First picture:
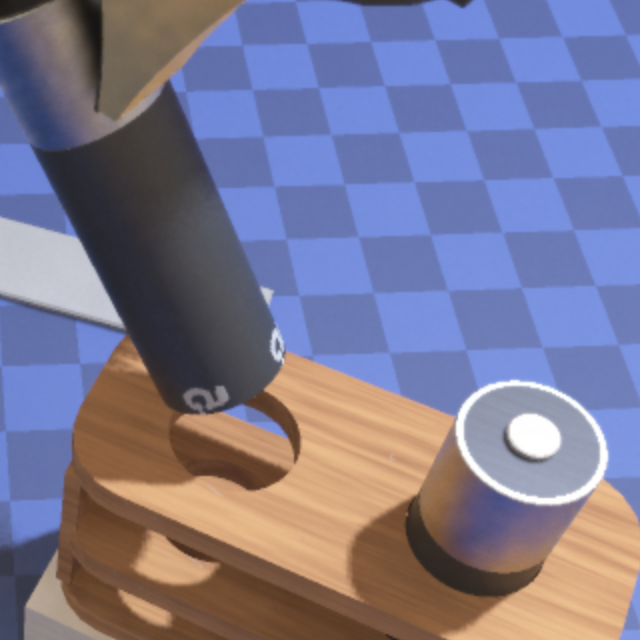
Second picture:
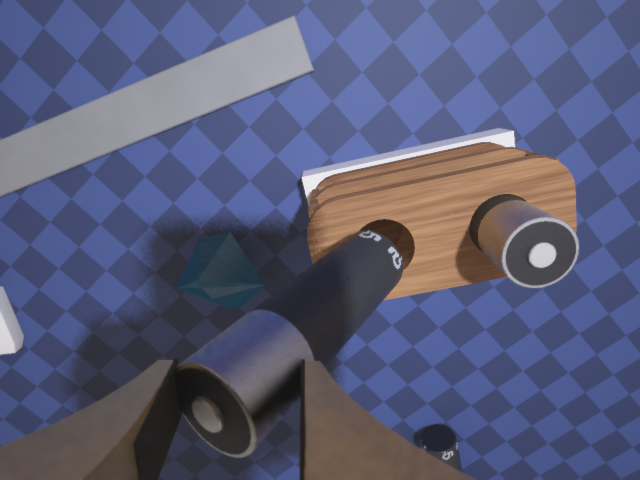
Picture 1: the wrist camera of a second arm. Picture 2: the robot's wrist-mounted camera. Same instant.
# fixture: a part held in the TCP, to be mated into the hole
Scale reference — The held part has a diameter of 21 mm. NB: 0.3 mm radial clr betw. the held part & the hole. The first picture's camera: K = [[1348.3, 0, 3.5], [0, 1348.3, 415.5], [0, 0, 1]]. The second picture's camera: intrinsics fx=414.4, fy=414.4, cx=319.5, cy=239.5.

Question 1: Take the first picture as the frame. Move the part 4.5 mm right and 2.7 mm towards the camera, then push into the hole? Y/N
No. Tilt the part's rear end 29.9 degrees right and 8.2 degrees towards the camera, pivoting on its tip. Then make that move, and guide it straight in.
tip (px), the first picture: (222, 369)
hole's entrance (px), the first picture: (234, 435)
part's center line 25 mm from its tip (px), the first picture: (163, 247)
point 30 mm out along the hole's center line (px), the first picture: (265, 320)
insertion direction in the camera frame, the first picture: [-0.01, 0.57, 0.82]
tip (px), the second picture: (371, 261)
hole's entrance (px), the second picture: (383, 249)
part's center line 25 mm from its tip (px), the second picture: (332, 298)
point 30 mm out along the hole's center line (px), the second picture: (396, 287)
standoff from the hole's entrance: 12.8 mm
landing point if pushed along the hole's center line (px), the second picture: (368, 247)
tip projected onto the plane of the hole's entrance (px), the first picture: (211, 416)
